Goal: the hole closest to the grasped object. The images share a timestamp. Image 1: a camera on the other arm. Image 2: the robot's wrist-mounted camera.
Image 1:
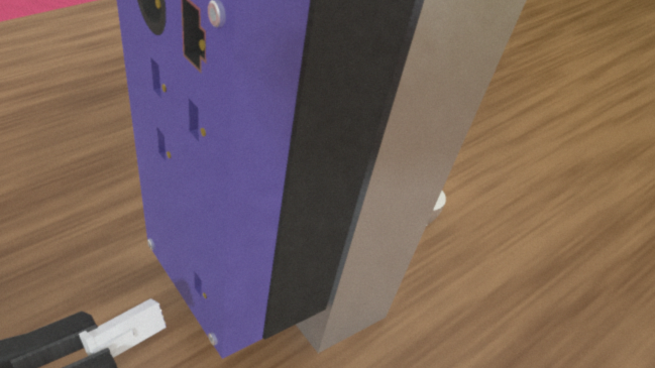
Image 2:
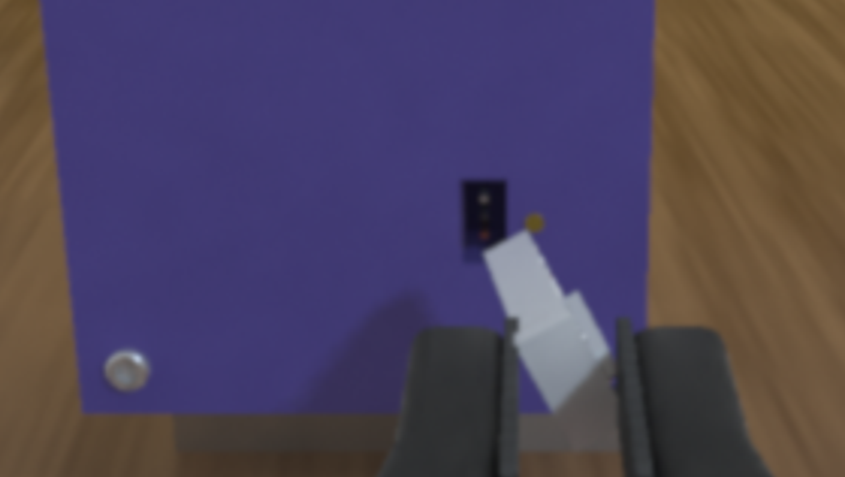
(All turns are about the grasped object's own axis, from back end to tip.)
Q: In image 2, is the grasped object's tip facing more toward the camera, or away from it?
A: away

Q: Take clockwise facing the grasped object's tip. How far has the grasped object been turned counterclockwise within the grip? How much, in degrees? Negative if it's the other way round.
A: -27
